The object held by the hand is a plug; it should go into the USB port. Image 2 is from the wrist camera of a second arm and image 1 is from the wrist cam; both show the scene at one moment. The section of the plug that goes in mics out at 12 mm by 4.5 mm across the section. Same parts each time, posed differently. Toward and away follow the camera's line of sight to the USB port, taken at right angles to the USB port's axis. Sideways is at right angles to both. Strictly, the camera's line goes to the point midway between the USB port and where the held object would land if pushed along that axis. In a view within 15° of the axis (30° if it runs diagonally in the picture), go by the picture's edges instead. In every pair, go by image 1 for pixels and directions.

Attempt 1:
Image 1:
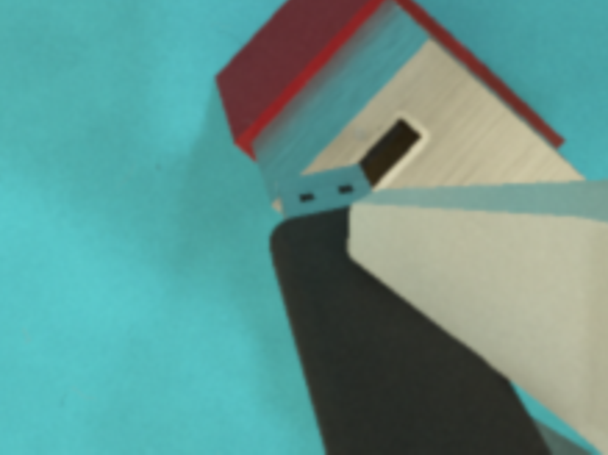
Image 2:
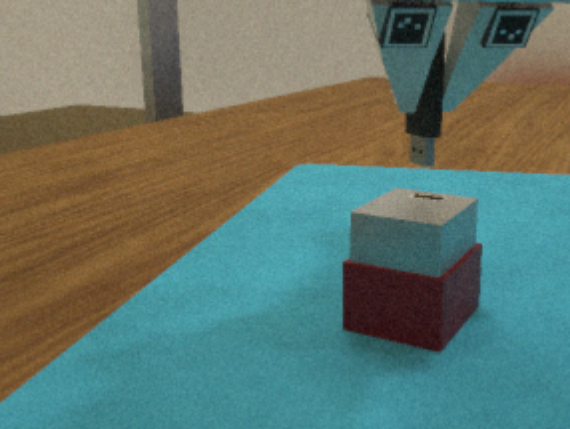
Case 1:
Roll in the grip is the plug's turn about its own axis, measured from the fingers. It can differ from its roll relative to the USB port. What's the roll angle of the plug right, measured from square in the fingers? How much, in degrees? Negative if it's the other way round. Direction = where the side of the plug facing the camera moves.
-10.8
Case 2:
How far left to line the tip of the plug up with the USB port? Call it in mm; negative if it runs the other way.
-10
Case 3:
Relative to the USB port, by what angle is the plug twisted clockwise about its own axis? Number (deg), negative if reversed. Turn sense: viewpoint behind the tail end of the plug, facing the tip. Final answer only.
36.1
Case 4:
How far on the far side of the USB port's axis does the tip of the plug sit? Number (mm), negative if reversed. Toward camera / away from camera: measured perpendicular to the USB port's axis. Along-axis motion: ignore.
-7

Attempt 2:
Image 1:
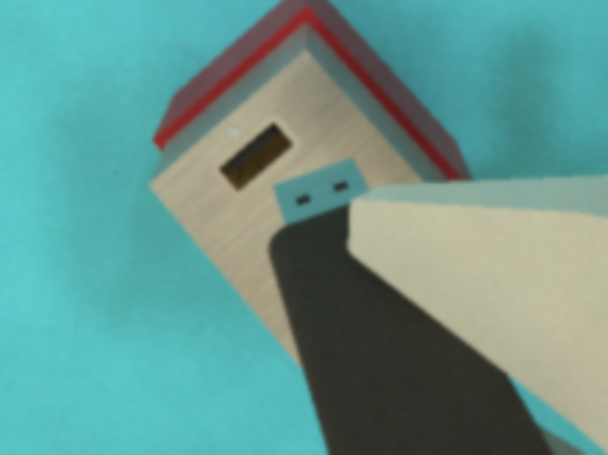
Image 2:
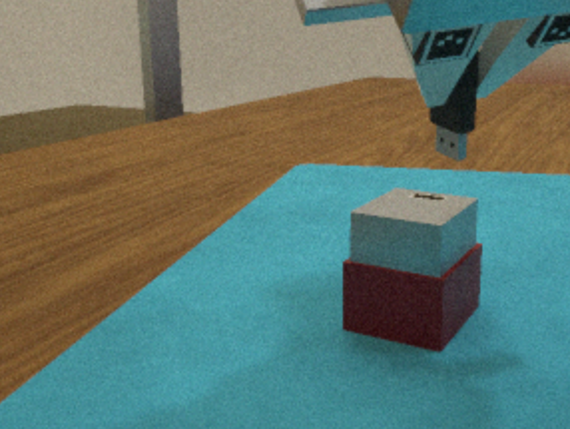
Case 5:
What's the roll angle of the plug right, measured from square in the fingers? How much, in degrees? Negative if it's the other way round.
-18.3
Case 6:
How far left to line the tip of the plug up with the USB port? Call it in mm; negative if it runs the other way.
9
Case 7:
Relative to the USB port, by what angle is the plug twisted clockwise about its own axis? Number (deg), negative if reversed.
24.1
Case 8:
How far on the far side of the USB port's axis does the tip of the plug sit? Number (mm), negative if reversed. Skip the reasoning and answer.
-5

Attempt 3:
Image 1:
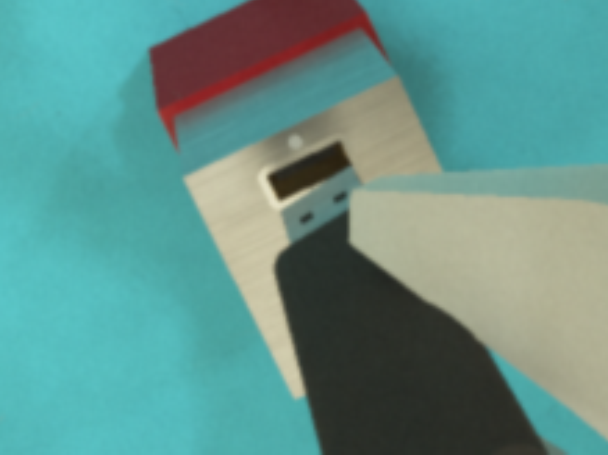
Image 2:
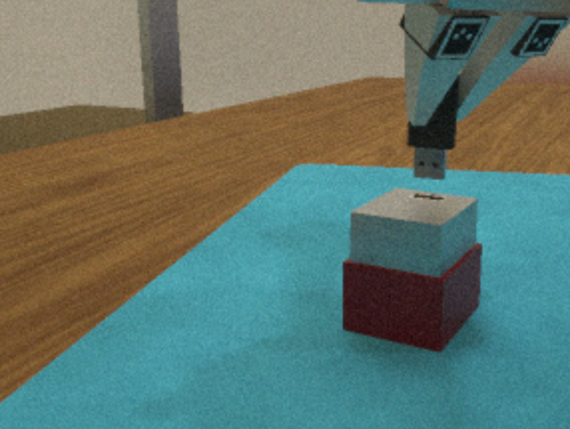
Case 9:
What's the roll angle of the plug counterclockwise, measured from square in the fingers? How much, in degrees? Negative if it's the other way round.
31.2
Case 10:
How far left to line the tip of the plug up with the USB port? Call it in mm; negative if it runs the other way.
0
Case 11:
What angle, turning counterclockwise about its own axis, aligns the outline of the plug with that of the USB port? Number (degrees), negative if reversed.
-6.3
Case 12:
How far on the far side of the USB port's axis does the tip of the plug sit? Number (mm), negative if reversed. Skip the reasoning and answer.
0

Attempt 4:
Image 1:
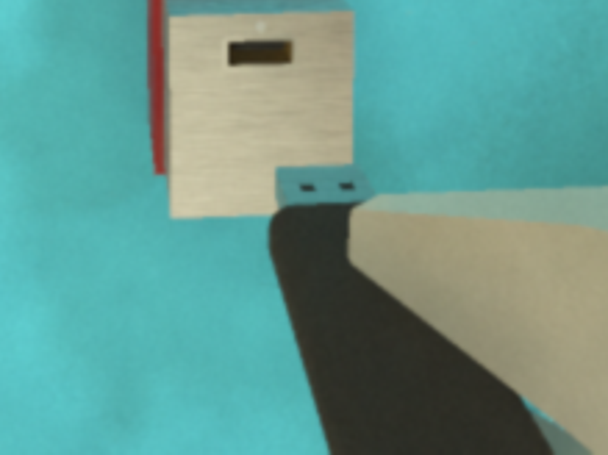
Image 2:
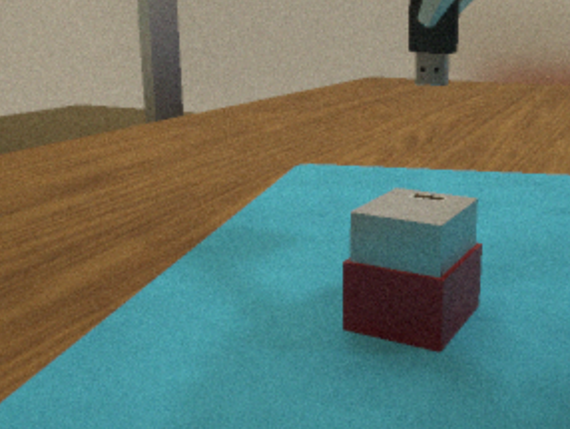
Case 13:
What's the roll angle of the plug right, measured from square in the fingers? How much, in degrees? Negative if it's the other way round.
0.0
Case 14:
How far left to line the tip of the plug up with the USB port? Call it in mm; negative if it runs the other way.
0
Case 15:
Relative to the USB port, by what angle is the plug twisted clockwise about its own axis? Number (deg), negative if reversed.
0.0
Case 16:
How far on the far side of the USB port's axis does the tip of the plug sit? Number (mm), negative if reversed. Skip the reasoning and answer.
0

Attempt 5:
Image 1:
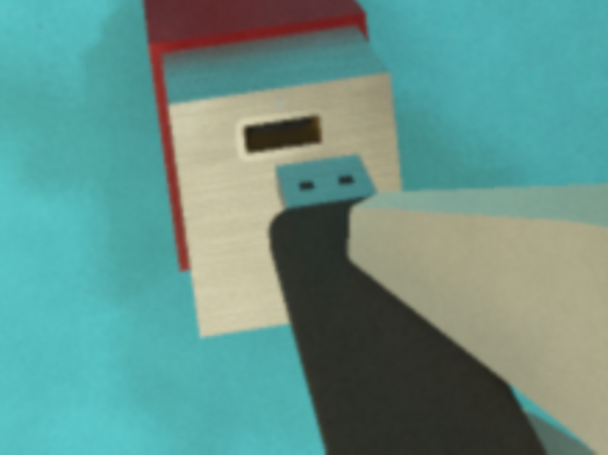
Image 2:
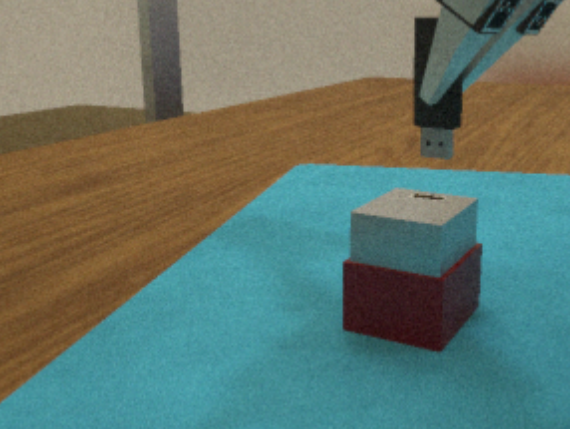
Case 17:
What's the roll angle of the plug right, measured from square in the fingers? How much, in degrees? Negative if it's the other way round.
-6.8
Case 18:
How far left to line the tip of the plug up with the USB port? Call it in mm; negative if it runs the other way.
3
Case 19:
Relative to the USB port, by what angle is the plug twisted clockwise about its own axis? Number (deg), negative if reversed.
0.1
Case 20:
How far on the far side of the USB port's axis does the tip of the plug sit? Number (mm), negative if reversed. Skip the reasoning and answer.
-2

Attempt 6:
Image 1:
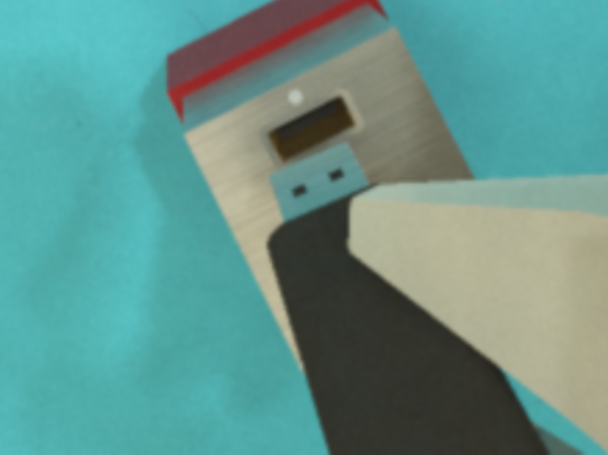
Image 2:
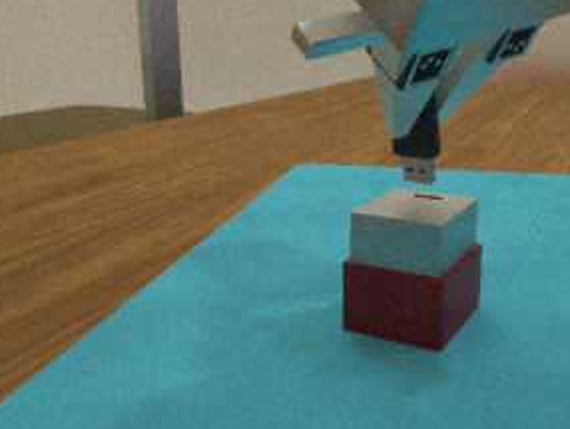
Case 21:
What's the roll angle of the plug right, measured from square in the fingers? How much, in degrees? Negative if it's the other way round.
-22.9
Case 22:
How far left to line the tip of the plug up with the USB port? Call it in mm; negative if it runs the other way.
-2
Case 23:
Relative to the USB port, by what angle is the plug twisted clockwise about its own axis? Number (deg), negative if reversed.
3.4
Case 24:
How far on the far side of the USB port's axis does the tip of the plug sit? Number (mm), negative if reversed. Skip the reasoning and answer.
3
